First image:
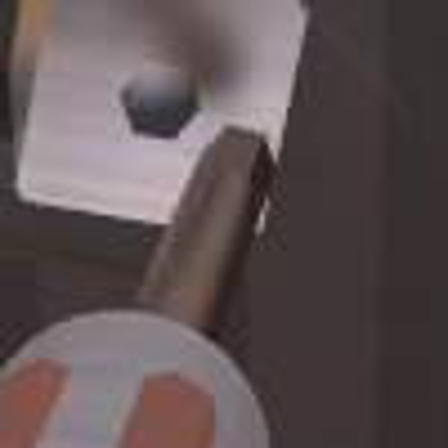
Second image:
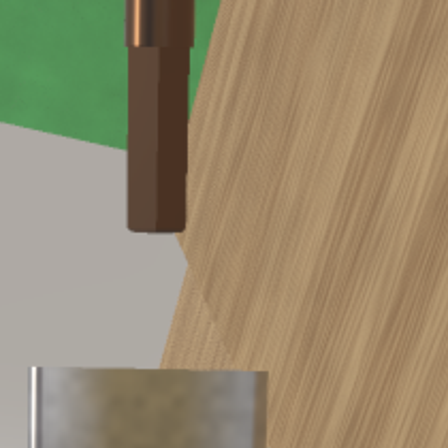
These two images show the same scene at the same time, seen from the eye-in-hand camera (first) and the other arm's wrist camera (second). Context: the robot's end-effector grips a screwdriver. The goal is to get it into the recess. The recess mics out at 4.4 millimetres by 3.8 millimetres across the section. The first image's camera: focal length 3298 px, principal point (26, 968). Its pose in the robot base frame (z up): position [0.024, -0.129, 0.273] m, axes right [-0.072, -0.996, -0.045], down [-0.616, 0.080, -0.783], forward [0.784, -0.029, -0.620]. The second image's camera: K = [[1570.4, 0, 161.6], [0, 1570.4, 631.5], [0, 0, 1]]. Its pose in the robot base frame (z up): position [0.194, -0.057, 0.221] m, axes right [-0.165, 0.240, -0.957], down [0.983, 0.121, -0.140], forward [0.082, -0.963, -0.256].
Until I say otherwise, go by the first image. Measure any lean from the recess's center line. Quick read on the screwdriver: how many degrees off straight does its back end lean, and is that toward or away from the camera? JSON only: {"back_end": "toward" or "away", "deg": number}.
{"back_end": "toward", "deg": 5}
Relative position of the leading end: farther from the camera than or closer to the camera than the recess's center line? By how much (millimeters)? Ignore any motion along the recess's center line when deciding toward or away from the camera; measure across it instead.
1.9 mm farther
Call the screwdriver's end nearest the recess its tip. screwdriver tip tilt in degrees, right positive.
9
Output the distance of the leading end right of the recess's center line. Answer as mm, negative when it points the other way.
3.2
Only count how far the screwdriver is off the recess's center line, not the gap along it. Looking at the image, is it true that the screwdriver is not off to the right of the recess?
No
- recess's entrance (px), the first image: (160, 101)
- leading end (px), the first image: (239, 160)
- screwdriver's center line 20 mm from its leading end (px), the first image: (198, 264)
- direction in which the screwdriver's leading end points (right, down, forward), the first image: [0.15, -0.45, 0.88]
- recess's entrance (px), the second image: (148, 369)
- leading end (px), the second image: (156, 230)
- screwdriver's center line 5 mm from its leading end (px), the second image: (157, 140)
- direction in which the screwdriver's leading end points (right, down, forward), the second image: [-0.02, 0.94, 0.33]
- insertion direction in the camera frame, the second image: [-0.02, 0.99, 0.16]
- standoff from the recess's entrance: 7.9 mm
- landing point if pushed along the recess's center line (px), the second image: (153, 369)
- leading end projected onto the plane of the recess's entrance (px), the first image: (227, 119)
